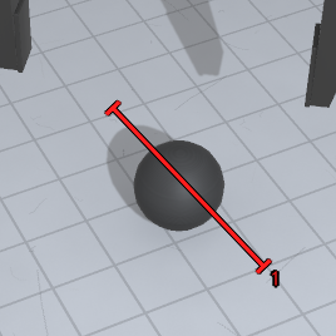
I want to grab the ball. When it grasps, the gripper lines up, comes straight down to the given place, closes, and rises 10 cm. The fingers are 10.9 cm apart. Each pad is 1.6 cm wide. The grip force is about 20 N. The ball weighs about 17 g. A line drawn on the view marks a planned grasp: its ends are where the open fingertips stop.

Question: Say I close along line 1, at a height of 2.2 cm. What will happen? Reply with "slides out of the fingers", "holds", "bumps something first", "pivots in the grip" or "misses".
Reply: holds
